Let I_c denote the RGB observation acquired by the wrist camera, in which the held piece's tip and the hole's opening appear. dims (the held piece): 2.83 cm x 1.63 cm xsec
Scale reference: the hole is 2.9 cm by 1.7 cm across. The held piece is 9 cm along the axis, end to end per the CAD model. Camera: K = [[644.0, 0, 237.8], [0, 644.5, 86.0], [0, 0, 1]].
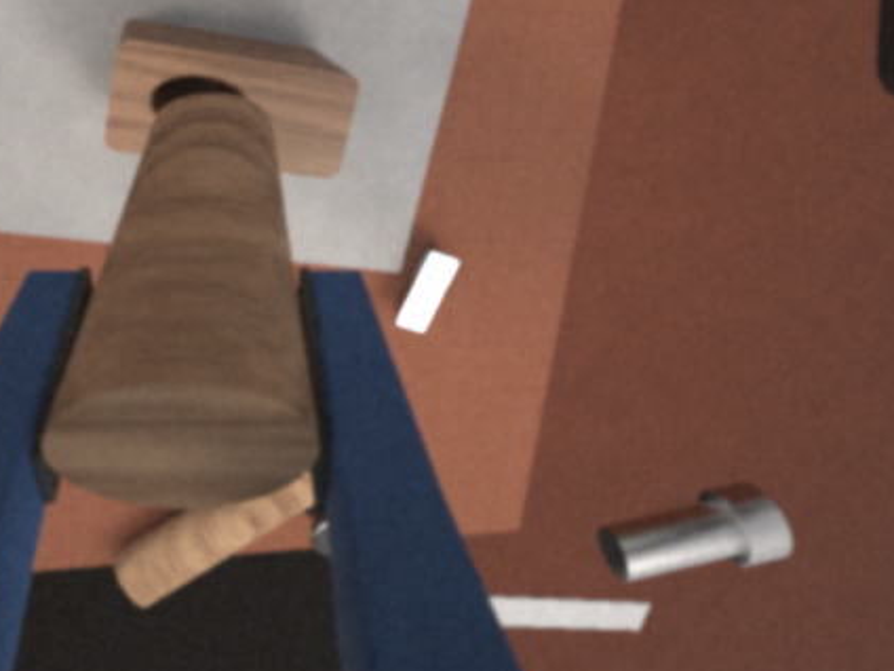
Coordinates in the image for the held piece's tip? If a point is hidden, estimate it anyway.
(213, 126)
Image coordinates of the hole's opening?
(200, 105)
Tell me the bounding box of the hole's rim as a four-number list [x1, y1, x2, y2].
[150, 76, 248, 133]
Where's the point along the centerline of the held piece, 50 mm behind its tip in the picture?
(201, 239)
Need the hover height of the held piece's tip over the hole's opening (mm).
37 mm
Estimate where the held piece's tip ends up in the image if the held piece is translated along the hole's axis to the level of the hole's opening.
(200, 88)
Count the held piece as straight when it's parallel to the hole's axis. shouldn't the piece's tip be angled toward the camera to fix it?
no
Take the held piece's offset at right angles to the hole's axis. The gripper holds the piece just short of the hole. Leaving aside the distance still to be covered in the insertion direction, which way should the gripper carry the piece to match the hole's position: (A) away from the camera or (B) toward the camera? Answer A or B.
A
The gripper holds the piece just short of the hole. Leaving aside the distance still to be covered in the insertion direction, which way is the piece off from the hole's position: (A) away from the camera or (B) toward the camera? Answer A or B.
B
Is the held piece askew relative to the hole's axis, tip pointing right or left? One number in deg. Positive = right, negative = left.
+9
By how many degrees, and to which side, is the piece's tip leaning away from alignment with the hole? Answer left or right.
9 degrees, right
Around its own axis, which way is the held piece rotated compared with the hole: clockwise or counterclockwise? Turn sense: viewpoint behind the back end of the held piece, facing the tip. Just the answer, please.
Counterclockwise
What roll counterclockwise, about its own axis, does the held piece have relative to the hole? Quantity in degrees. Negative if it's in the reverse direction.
+11
